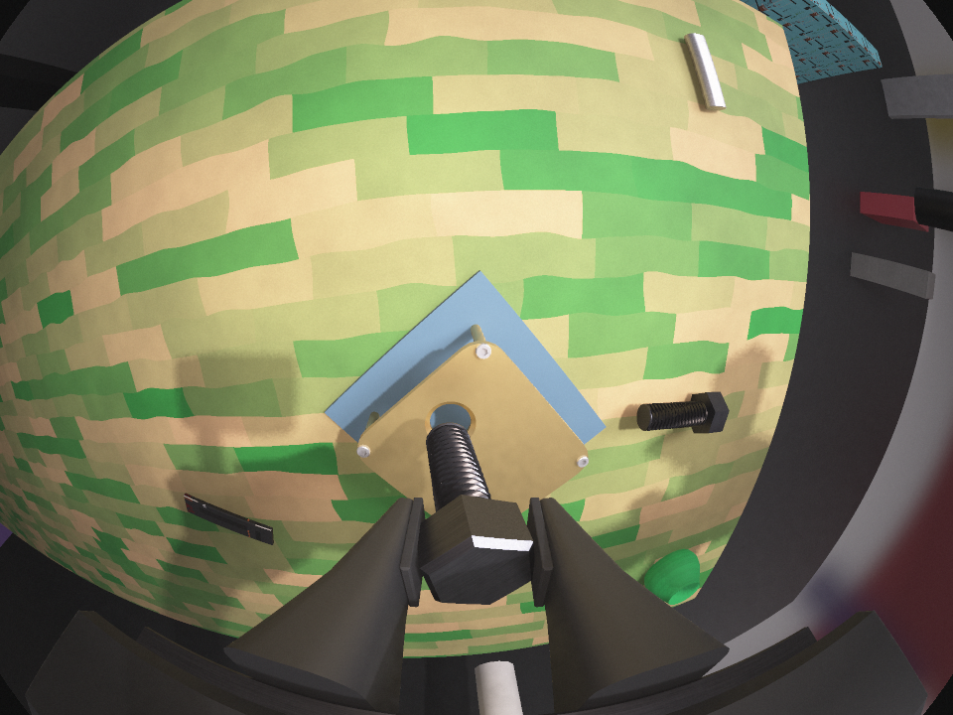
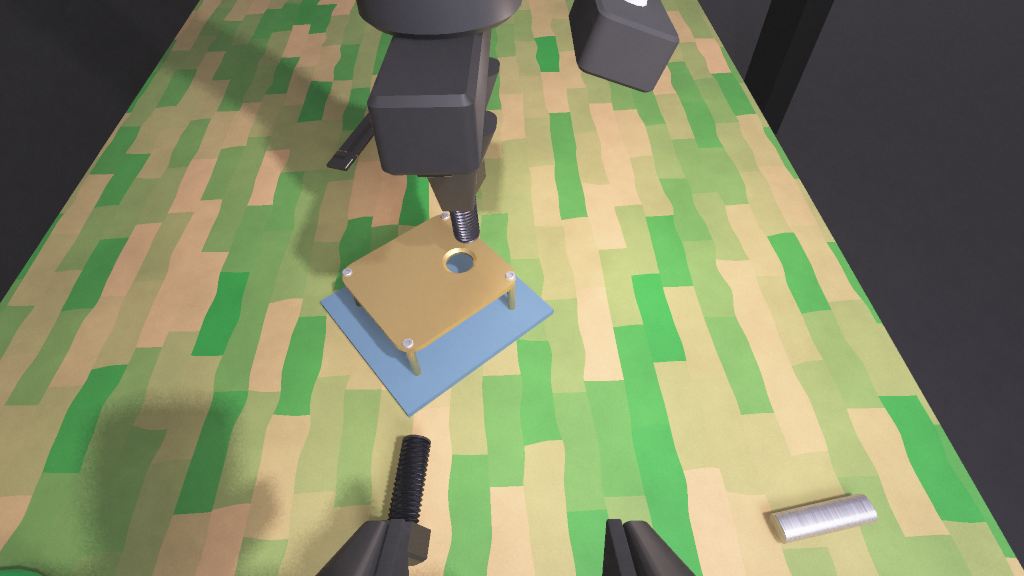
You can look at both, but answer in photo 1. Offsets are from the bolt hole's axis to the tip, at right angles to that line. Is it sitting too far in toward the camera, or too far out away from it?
Too far in toward the camera

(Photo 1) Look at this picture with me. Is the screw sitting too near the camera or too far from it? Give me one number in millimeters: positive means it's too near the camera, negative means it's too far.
+6.6 mm

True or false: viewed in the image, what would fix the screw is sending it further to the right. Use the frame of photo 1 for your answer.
True

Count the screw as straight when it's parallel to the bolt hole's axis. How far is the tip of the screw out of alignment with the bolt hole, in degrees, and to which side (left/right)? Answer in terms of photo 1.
6 degrees, left

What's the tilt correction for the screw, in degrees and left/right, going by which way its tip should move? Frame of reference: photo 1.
6° right
